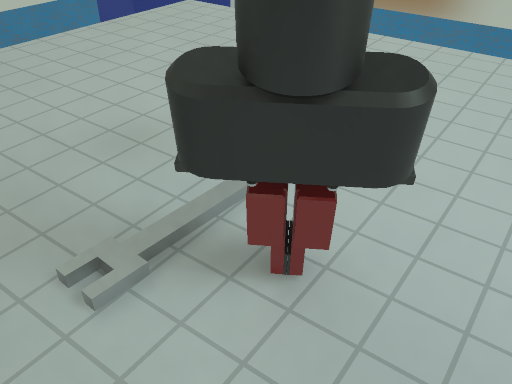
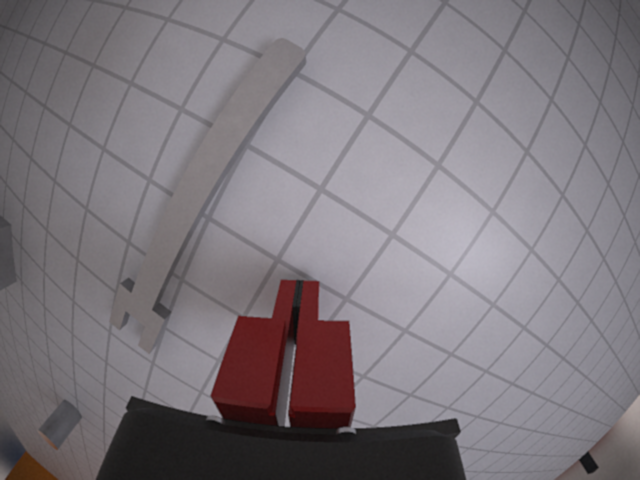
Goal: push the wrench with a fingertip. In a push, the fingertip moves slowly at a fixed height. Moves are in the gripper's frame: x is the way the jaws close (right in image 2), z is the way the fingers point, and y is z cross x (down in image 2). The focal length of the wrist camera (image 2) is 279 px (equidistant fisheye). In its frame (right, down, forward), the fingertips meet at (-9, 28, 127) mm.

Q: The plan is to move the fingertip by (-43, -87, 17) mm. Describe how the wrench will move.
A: It slides, and turns counterclockwise by about 20° (seen from above).

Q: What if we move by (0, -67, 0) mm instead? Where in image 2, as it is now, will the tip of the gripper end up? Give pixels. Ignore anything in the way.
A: (298, 152)

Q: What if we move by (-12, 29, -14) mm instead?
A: (276, 361)
